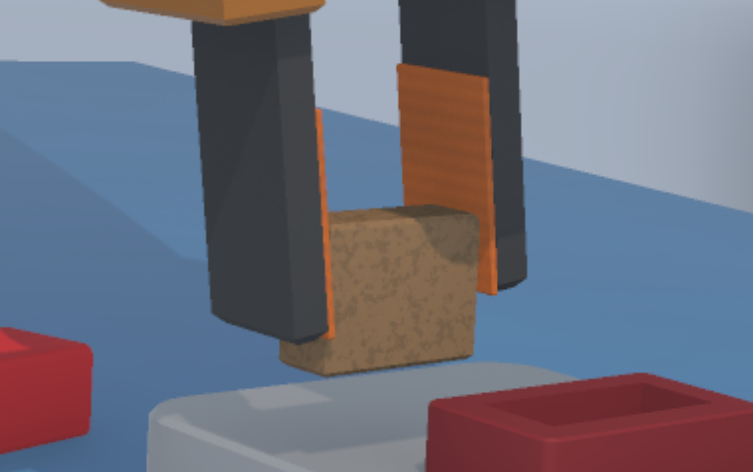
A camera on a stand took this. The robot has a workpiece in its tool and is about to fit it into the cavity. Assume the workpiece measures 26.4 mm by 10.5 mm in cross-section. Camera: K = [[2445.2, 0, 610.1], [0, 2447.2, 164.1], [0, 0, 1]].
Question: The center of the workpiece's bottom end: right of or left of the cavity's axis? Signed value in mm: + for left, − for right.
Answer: 31.3

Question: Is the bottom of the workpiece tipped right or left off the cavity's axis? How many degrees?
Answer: 0°

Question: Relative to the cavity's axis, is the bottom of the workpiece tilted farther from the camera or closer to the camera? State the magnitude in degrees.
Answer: 0°

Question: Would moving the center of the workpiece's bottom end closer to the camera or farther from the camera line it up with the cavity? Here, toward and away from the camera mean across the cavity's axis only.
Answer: Closer

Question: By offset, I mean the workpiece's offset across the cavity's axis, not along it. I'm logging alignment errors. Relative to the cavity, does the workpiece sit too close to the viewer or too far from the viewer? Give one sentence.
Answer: It sits too far from the viewer.

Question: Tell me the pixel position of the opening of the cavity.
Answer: (600, 403)

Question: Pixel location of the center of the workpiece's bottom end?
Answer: (377, 362)

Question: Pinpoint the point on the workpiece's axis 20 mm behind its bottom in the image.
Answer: (383, 221)

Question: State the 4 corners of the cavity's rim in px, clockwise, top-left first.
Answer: (482, 404), (642, 382), (714, 402), (553, 426)

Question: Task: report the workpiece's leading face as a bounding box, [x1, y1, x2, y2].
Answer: [286, 347, 465, 377]

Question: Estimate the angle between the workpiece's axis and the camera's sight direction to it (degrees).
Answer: 78°

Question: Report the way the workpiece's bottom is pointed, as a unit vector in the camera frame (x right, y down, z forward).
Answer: [-0.06, 0.99, 0.13]

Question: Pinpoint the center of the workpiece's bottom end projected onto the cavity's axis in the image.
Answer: (601, 388)

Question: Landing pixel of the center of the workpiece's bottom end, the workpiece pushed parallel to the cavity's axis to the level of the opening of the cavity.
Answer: (376, 376)

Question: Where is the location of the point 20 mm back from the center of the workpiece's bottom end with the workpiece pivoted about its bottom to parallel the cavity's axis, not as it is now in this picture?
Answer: (385, 221)
